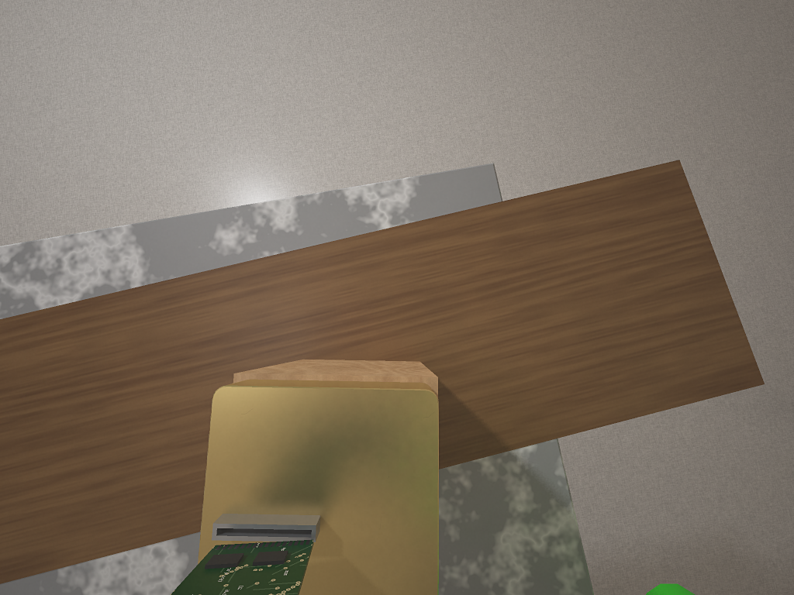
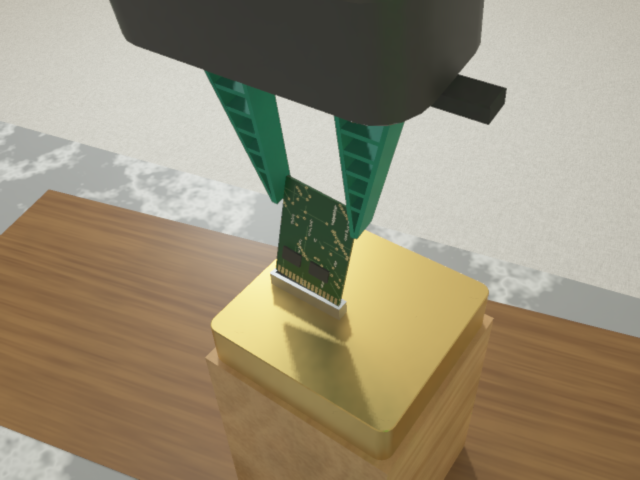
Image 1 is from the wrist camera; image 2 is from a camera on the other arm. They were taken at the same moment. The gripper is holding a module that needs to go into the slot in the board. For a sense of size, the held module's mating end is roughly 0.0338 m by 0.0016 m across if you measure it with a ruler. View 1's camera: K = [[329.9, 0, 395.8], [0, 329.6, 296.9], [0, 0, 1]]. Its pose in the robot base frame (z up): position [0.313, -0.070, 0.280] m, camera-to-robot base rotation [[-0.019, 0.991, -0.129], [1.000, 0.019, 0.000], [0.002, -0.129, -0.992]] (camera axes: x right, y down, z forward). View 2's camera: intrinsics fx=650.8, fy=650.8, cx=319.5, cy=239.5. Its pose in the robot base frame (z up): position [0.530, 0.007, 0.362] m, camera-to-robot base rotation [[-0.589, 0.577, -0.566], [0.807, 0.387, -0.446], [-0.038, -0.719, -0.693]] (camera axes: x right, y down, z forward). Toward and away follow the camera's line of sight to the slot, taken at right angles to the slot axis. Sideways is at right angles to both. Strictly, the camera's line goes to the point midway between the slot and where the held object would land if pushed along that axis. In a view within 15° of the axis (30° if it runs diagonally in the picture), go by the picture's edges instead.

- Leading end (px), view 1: (265, 544)
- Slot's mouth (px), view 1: (264, 532)
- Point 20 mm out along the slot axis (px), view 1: (238, 570)
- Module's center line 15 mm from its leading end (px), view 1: (252, 566)
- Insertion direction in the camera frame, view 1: [0.00, 0.13, 0.99]
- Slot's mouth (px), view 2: (307, 286)
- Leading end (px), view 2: (307, 287)
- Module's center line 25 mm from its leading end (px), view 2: (314, 243)
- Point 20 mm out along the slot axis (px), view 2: (304, 254)
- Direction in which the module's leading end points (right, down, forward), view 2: [-0.13, 0.75, 0.65]
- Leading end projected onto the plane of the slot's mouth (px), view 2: (307, 291)
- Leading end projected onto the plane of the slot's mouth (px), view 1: (268, 539)
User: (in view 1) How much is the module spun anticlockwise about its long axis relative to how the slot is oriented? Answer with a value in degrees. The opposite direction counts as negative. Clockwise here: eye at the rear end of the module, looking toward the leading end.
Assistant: 1
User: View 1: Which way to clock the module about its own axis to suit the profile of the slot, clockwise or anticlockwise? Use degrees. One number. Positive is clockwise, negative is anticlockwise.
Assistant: 1
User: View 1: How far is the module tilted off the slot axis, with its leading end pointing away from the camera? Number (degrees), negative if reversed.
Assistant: 10
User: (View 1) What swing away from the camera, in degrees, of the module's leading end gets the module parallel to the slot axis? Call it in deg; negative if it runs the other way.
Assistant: -10
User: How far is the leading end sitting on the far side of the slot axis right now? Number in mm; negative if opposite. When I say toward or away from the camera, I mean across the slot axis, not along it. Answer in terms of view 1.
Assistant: 0.9
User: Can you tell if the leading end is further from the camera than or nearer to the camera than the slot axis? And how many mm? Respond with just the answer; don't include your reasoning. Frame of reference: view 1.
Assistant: 0.9 mm further
